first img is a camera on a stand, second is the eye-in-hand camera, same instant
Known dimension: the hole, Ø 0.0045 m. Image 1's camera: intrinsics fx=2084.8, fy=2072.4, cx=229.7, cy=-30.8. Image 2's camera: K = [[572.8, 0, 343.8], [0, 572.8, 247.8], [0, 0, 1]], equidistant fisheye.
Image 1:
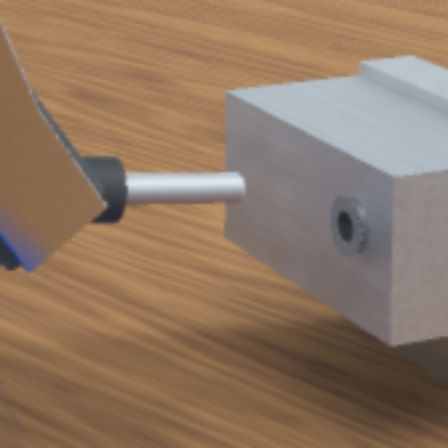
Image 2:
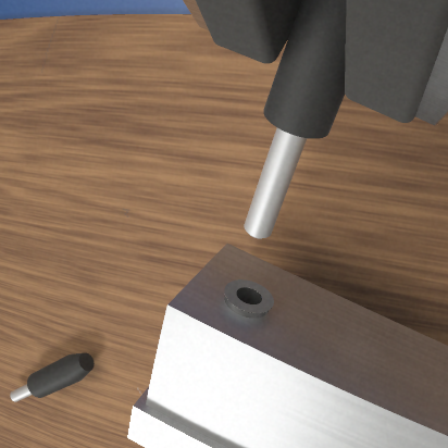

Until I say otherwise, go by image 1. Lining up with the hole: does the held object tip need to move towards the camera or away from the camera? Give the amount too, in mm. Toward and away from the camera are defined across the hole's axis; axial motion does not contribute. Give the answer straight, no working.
3.1 mm away
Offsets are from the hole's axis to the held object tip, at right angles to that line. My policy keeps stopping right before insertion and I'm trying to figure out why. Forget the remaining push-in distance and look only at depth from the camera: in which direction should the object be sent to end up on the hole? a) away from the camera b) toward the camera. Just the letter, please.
a
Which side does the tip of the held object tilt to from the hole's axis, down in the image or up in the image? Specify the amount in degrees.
6.2° down
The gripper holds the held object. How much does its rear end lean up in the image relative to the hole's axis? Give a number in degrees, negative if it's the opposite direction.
6.2
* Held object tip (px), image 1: (240,187)
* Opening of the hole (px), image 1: (345,226)
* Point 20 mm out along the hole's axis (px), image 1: (213,246)
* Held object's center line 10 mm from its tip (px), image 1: (171,188)
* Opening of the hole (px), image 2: (249,296)
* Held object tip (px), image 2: (256,232)
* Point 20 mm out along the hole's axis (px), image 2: (286,192)
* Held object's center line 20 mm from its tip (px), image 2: (301,106)
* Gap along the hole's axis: 16.3 mm
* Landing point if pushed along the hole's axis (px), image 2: (227,318)
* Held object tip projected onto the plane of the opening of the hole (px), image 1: (348,172)
